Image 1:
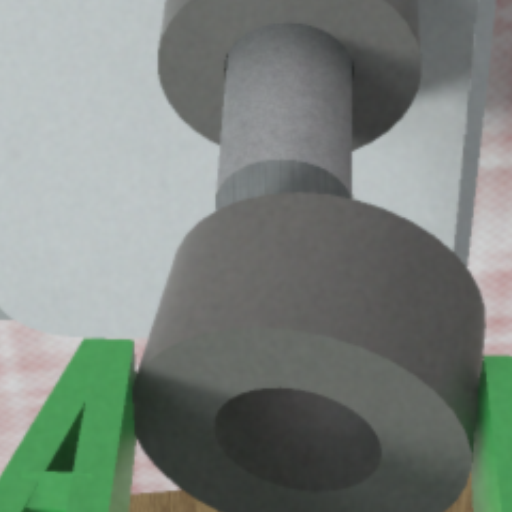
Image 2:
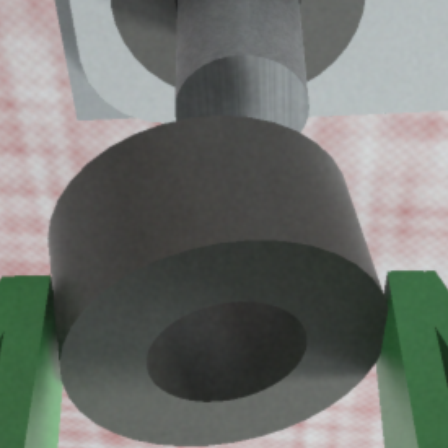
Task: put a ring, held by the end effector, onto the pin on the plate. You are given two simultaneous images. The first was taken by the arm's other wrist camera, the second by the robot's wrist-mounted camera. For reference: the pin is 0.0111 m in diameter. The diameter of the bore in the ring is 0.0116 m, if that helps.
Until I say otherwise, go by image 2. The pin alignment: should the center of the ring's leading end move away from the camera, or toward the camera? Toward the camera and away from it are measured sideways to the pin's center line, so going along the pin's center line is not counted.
toward
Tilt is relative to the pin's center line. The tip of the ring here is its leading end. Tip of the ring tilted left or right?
Left
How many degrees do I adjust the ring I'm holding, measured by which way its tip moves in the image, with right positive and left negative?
9.0°
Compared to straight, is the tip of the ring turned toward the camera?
Yes
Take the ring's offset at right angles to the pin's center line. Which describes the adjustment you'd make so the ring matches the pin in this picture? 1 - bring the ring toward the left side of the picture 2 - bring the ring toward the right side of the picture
2
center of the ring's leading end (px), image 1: (326, 302)
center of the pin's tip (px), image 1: (283, 206)
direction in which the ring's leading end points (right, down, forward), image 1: [0.19, -0.63, 0.75]
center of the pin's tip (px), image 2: (241, 110)
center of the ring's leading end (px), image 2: (200, 229)
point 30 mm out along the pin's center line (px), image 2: (252, 406)
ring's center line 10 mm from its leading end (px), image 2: (222, 330)
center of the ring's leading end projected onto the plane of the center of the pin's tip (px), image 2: (200, 134)
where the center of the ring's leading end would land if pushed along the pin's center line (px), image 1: (327, 187)
